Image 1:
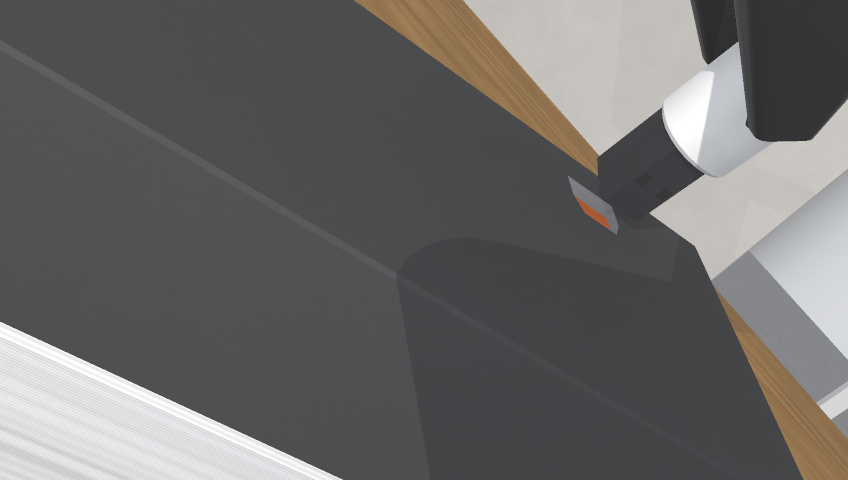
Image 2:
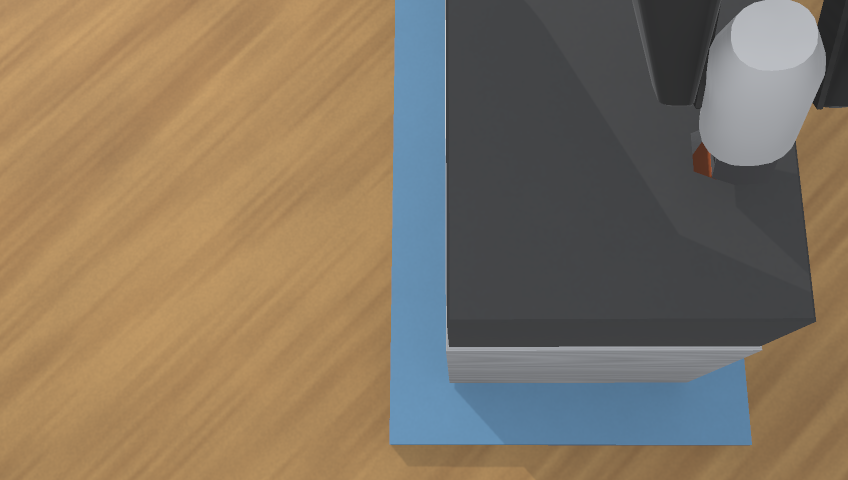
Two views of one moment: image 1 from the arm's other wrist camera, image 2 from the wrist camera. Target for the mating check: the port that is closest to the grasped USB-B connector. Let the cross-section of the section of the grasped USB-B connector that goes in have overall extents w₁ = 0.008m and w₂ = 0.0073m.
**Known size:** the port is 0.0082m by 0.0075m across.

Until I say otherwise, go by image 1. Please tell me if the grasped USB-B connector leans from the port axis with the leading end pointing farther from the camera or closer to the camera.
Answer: farther
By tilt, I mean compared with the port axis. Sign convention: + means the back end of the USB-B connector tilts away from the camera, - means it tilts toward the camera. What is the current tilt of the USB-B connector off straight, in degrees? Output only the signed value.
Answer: -9
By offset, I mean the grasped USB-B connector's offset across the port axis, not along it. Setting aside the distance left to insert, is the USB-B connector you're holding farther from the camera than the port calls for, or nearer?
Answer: Farther
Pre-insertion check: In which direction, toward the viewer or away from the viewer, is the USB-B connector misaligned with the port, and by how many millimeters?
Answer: Away from the viewer, 2.4 mm
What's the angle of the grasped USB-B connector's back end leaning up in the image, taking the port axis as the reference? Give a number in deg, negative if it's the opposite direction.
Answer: -6
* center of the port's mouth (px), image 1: [595, 206]
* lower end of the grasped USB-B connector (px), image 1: [618, 192]
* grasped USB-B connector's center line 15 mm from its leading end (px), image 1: [711, 124]
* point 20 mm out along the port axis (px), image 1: [713, 96]
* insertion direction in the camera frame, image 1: [-0.62, 0.64, 0.45]
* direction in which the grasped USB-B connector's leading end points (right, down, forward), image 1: [-0.61, 0.51, 0.60]
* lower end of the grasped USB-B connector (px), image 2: [738, 157]
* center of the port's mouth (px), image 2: [719, 152]
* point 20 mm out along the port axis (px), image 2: [765, 92]
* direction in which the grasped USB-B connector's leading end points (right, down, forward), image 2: [0.23, 0.25, 0.94]
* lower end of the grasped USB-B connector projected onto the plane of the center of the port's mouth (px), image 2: [732, 164]
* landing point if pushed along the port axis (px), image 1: [603, 206]
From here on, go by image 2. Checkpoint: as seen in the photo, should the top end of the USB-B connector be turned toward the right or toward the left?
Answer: right
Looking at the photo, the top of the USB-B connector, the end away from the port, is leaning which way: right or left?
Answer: left
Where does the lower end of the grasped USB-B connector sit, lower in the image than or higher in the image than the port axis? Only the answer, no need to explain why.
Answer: lower
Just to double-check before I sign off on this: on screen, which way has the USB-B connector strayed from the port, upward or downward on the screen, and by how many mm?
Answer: Downward, 1.9 mm
